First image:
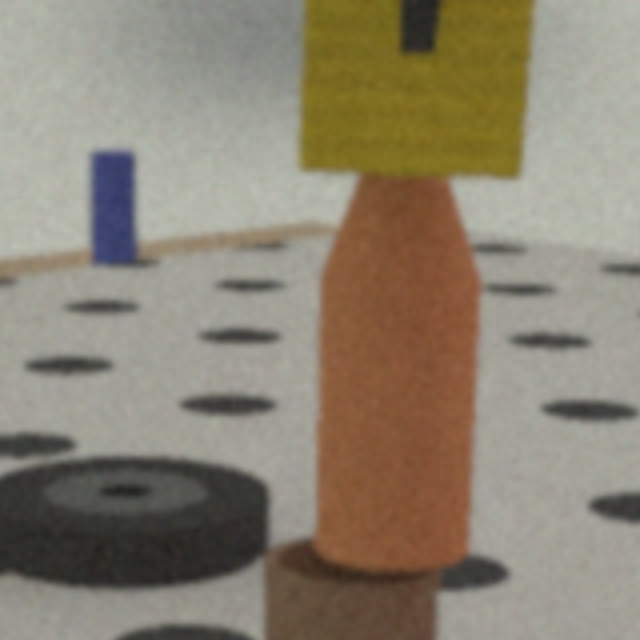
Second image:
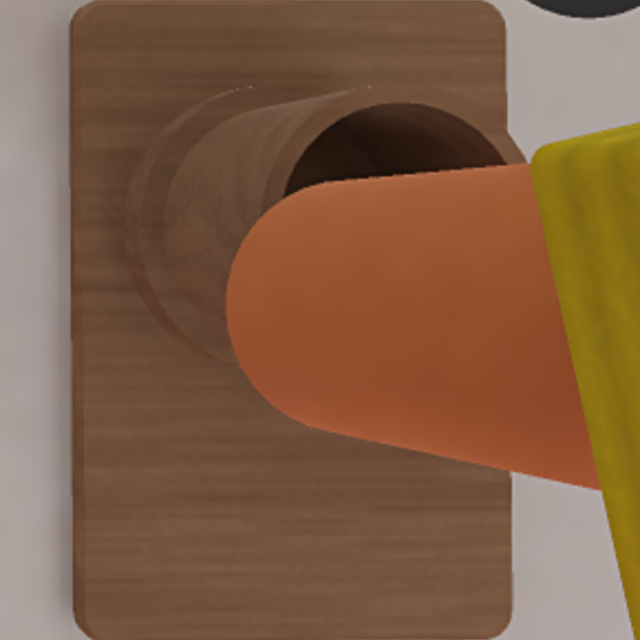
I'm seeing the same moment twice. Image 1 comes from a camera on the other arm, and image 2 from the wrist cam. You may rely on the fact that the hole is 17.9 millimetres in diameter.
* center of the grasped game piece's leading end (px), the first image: (391, 551)
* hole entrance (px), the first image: (352, 558)
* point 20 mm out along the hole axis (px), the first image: (356, 390)
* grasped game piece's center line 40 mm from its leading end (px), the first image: (403, 190)
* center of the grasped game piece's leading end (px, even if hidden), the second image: (344, 306)
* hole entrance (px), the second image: (401, 225)
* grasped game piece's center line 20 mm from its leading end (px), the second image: (532, 317)
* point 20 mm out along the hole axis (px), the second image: (583, 221)
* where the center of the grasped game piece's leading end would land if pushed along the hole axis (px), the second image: (323, 304)
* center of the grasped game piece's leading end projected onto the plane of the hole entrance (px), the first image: (390, 577)
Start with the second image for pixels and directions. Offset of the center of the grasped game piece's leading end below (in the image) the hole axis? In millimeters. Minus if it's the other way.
5.8
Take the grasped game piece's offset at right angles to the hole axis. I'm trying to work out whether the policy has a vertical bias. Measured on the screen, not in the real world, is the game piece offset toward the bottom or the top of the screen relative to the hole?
Bottom
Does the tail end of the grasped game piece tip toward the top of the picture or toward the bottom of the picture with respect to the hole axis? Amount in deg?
up, 1°
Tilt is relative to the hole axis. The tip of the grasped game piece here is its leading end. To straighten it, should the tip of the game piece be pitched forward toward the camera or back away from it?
The tip should be pitched back away from the camera.
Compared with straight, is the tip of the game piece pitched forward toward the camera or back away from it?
The tip is pitched forward toward the camera.
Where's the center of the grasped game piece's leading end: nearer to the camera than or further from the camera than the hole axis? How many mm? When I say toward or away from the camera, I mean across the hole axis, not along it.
nearer, 5.6 mm
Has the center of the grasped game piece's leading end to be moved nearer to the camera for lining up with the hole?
no
